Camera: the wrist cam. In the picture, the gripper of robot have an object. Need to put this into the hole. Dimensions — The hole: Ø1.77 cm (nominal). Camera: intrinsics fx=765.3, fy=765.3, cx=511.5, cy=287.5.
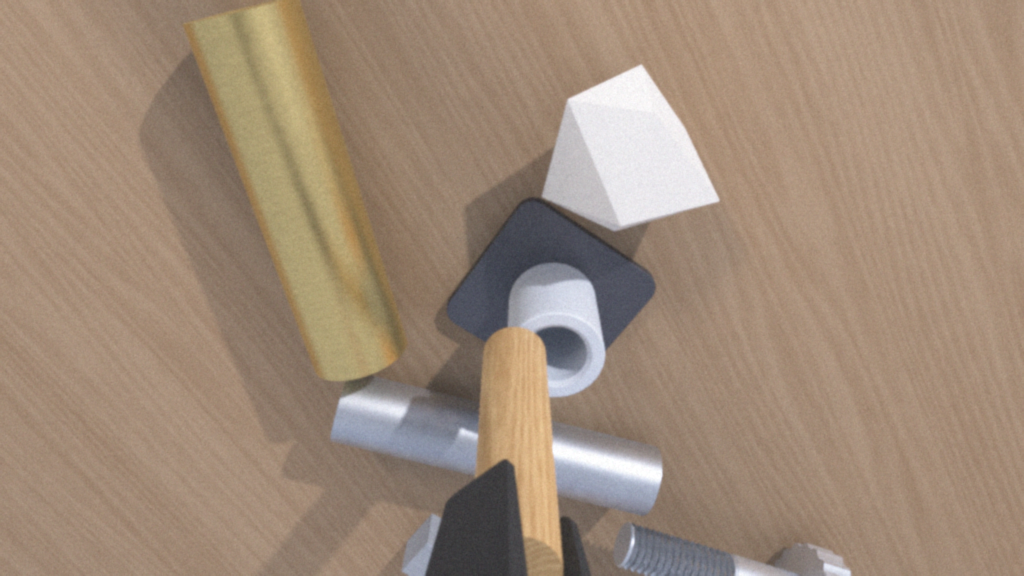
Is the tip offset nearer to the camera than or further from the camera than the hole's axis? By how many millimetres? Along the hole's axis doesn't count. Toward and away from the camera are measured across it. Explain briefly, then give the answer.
Tip at (514, 354), hole at (555, 356)
Gap along the axis ≈ 1.2 mm
Pushed straight in, it lands at (514, 351)
Its miss has a component of 5.2 px nearer to the camera
Scale that way ≈ 3.12 px/mm
Offset = 5.2 / 3.12 = 1.7 mm
=> Nearer, 1.7 mm
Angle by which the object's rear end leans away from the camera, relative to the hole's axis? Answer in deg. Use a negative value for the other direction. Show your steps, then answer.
Tip at (514, 354)
30 mm back along its center line: (514, 416)
If it were straight, that would be at (512, 418)
The difference has a component of 1.7 px nearer to the camera
At about 3.45 px/mm, that's 1.7 / 3.45 = 0.5 mm
Its rear end leans asin(0.5 / 30) = 1° that way, so its tip points further from the camera
=> -1
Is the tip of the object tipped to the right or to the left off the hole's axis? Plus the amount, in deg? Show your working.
Tip at (514, 354)
30 mm back along its center line: (514, 416)
If it were straight, that would be at (512, 418)
The difference has a component of 2.5 px to the right
At about 4.17 px/mm, that's 2.5 / 4.17 = 0.6 mm
Its rear end leans asin(0.6 / 30) = 1° that way, so its tip points to the left
=> Left, 1°
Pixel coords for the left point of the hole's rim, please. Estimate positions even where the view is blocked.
(523, 357)
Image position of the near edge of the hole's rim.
(555, 328)
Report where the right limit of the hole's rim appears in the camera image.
(587, 356)
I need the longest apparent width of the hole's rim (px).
64 px
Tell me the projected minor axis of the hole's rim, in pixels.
55 px
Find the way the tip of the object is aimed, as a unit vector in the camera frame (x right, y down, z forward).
[0.00, -0.42, 0.91]
